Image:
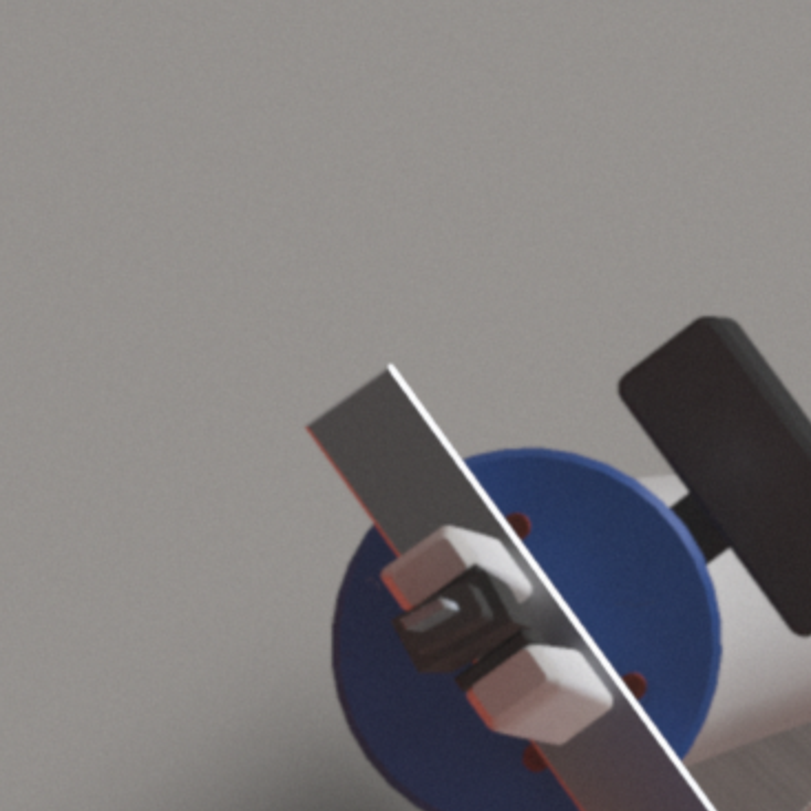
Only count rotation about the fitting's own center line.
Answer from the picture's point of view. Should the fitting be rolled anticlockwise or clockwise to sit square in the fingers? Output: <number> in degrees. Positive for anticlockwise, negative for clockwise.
+7.5
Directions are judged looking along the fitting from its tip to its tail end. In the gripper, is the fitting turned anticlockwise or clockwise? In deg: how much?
7.5° clockwise
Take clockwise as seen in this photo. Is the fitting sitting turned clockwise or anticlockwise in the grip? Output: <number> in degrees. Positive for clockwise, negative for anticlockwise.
+7.5
